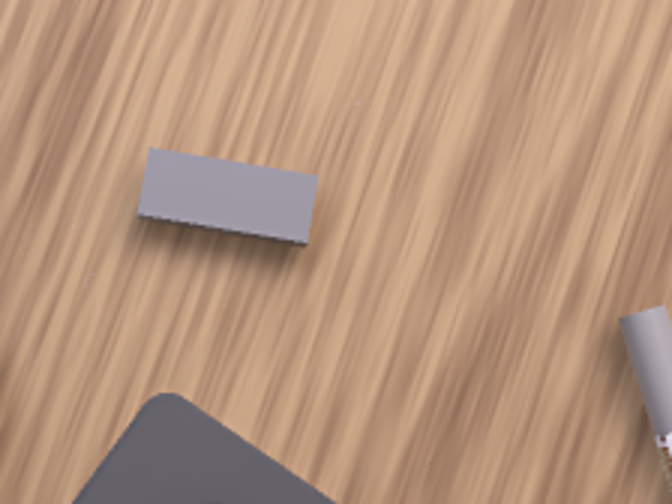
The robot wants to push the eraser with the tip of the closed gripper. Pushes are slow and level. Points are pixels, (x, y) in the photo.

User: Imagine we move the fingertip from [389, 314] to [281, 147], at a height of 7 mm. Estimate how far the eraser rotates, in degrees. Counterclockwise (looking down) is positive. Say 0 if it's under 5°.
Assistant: 32
